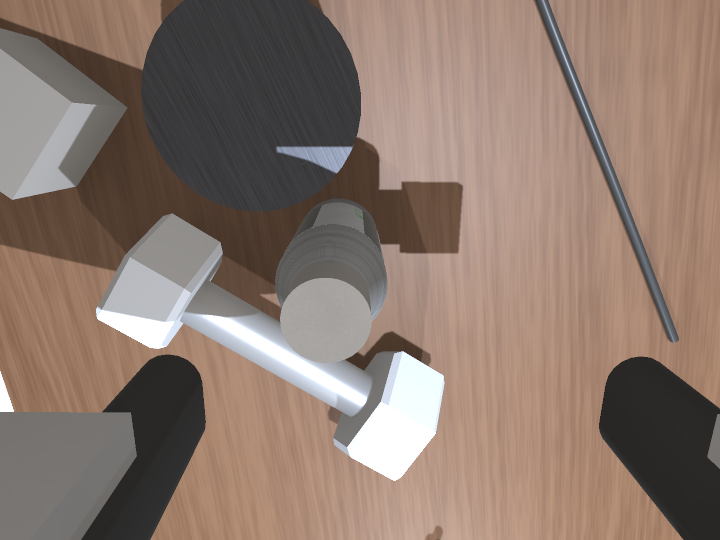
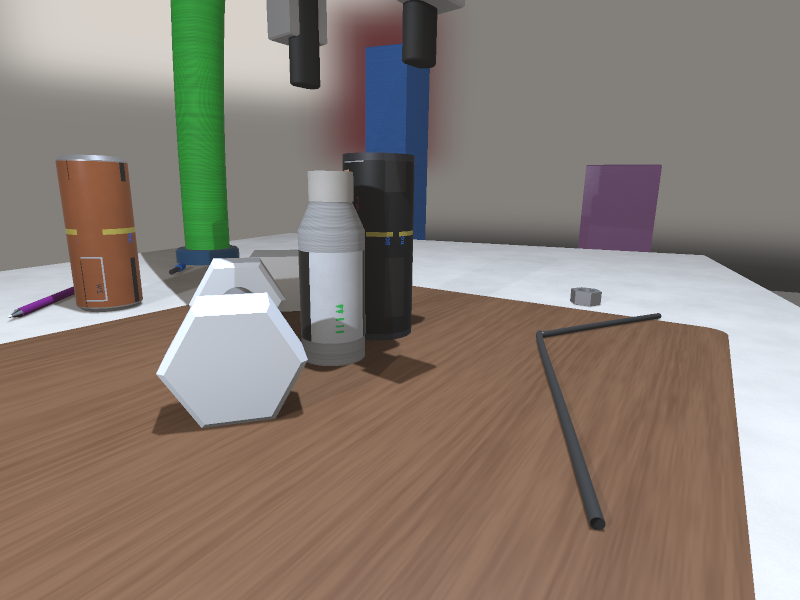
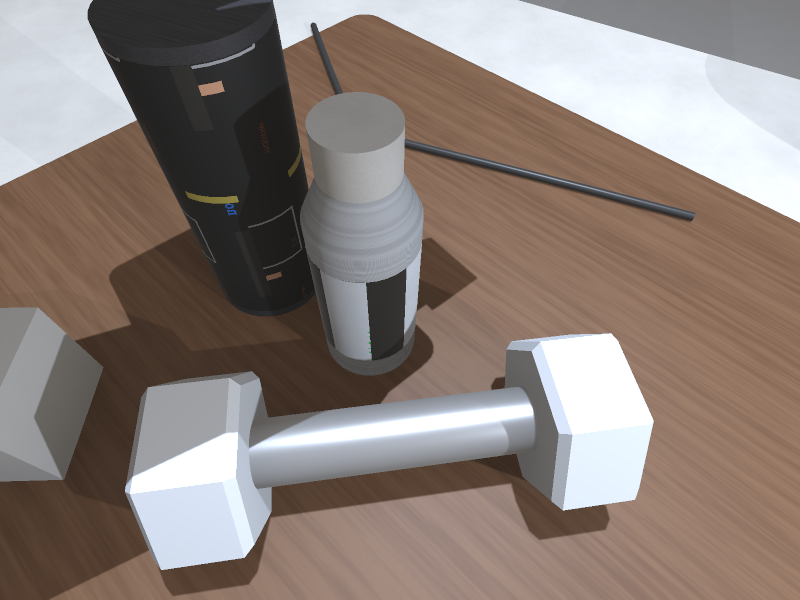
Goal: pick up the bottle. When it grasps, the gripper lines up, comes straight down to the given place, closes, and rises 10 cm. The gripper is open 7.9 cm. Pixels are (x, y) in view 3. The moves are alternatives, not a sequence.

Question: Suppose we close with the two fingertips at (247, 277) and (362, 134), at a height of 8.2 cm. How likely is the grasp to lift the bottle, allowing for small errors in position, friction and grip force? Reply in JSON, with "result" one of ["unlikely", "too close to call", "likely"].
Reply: {"result": "unlikely"}

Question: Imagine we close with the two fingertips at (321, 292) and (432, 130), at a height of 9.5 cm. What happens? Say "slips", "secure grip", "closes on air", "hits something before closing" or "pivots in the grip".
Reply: secure grip

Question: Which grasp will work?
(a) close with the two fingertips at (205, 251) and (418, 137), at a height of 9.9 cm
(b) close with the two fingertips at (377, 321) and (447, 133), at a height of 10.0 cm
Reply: (a)

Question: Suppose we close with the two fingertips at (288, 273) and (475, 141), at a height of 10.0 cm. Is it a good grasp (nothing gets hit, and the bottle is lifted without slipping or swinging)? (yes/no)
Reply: yes
